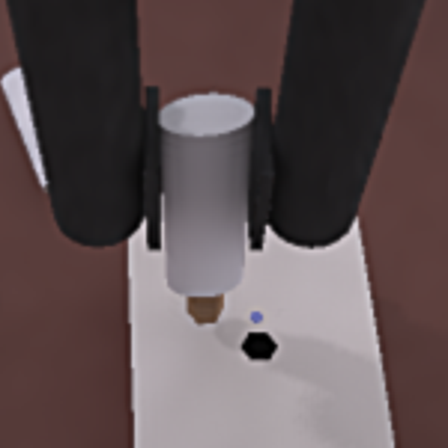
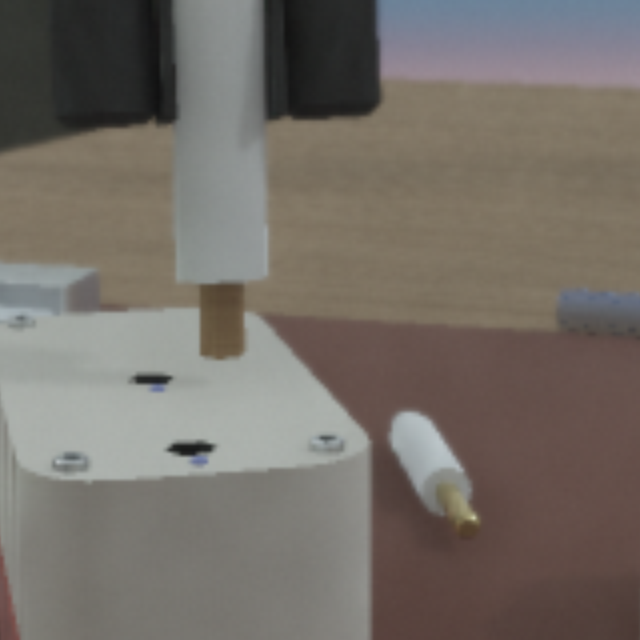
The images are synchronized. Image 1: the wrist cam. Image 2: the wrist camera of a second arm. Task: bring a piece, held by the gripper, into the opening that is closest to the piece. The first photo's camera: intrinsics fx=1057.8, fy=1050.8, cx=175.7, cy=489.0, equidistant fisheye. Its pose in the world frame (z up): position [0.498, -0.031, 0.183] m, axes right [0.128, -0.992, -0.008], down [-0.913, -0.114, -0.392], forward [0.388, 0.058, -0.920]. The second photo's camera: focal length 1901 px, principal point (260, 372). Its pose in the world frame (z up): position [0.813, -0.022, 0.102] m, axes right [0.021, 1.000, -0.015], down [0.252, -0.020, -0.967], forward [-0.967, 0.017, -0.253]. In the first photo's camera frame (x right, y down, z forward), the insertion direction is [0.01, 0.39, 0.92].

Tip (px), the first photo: (204, 310)
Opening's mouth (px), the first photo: (259, 346)
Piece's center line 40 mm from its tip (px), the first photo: (205, 147)
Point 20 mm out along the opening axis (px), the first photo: (267, 274)
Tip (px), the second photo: (222, 355)
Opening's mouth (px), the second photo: (151, 379)
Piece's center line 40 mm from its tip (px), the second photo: (218, 23)
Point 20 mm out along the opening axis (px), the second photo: (146, 220)
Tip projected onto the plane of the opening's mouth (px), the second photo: (223, 384)
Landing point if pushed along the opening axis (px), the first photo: (204, 323)
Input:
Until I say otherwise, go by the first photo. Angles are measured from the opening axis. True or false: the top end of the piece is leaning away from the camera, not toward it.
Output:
False
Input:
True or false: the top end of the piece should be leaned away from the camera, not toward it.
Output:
True
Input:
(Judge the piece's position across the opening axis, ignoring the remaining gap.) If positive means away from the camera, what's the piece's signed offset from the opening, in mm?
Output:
+3.5 mm
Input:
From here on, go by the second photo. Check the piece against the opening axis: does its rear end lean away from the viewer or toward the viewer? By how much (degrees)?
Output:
Away, 2°
